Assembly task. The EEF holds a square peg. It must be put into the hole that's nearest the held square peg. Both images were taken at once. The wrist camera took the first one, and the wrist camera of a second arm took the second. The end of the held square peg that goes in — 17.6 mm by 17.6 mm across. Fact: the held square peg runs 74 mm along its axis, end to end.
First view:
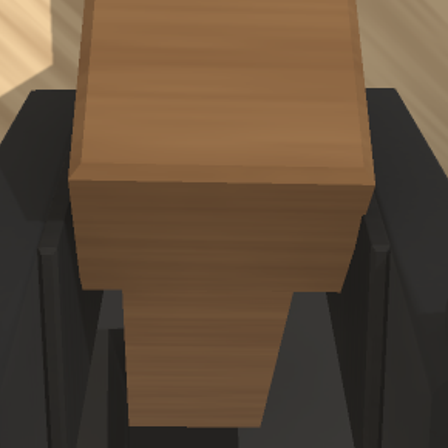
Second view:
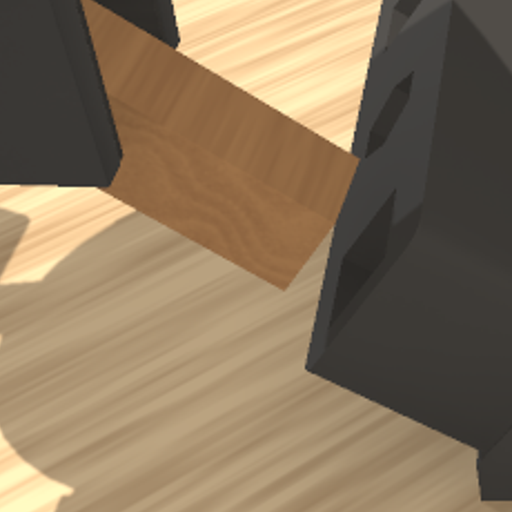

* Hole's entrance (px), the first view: [171, 387]
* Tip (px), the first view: [195, 361]
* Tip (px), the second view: [322, 224]
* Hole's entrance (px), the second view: [362, 257]
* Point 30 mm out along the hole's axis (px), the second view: [191, 171]
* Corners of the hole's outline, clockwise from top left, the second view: [396, 186], [384, 257], [328, 329], [342, 257]
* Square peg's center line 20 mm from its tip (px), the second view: [211, 161]
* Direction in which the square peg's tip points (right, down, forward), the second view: [0.81, 0.48, 0.34]
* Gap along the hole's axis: 7.5 mm
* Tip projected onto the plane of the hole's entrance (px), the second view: [363, 245]
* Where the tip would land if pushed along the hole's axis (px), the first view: [198, 380]
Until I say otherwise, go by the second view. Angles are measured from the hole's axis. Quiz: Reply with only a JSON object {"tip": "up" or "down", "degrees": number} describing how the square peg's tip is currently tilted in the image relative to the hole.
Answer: {"tip": "down", "degrees": 3}
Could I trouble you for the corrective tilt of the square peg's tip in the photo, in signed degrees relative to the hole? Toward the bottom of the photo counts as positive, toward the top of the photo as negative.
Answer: -3°
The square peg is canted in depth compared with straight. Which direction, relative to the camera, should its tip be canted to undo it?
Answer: Away from the camera
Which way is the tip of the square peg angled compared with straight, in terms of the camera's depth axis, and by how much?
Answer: Toward the camera, 4°
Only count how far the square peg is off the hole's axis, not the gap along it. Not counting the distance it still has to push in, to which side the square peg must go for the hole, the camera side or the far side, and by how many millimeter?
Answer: To the camera side, 3.5 mm.
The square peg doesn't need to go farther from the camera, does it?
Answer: No, it doesn't.
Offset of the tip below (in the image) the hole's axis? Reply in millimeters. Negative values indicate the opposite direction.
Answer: -1.8
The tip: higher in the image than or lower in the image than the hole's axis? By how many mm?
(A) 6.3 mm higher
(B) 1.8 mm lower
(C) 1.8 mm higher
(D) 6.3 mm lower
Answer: C
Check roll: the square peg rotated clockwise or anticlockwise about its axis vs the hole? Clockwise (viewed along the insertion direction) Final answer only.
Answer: Clockwise
